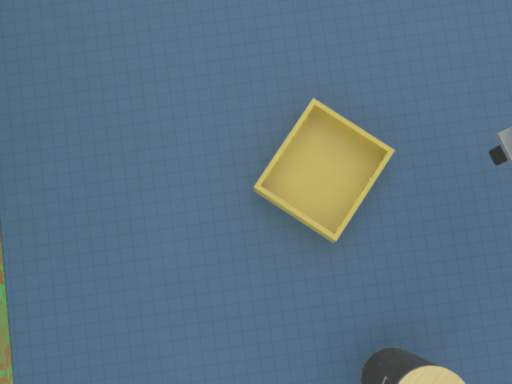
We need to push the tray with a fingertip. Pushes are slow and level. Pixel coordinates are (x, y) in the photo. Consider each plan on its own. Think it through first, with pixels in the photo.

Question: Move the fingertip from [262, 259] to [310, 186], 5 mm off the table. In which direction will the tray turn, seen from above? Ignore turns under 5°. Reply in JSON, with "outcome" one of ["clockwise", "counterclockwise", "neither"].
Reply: Center of mass: [322, 171]
Looking along the push, its line passes 2 mm left of the center of mass.
That leaves almost no lever to turn it.
Answer: {"outcome": "neither"}

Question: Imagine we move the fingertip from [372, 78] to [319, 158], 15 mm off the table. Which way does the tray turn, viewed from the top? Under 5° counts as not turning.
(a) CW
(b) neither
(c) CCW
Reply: Center of mass: [322, 171]
Looking along the push, its line passes 8 mm right of the center of mass.
Pushing on the right turns it counterclockwise.
Answer: c

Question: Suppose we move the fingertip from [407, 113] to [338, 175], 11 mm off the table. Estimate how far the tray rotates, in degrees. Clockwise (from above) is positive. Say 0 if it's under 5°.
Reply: Center of mass: [322, 171]
Looking along the push, its line passes 12 mm left of the center of mass.
Pushing on the left turns it clockwise.
Answer: 20

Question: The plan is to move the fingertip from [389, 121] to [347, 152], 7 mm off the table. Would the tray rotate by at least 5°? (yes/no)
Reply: Center of mass: [322, 171]
Looking along the push, its line passes 1 mm right of the center of mass.
That leaves almost no lever to turn it.
Answer: no

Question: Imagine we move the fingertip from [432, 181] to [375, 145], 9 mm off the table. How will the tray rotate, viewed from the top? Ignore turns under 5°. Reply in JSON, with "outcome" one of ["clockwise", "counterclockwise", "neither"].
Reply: Center of mass: [322, 171]
Looking along the push, its line passes 44 mm right of the center of mass.
Pushing on the right turns it counterclockwise.
Answer: {"outcome": "counterclockwise"}
